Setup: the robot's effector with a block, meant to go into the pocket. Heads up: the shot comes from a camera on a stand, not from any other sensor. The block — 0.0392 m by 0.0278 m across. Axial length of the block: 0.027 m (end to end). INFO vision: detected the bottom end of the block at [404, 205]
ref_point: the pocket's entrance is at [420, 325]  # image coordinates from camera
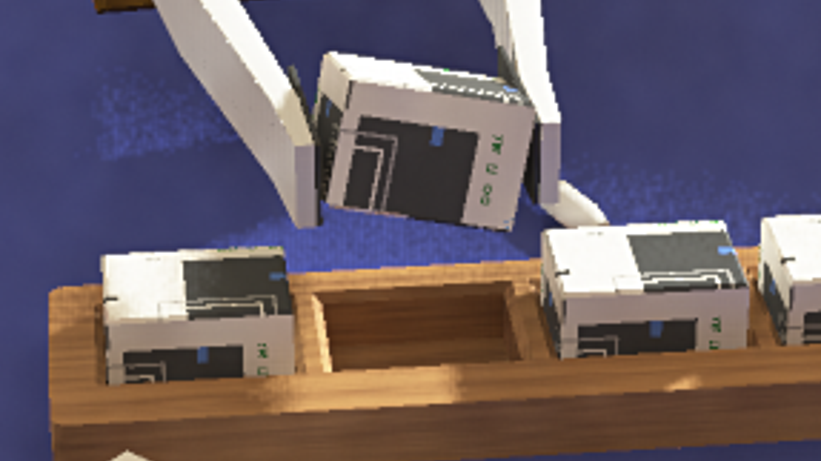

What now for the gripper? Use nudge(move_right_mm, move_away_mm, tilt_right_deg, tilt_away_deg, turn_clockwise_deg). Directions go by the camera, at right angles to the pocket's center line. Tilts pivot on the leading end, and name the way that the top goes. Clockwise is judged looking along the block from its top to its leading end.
nudge(3.4, 3.6, -11, -19, 4)
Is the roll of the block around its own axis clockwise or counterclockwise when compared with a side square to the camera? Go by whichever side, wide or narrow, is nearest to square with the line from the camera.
Counterclockwise
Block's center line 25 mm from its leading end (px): [427, 88]
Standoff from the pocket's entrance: 31.4 mm
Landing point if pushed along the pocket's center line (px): [404, 334]
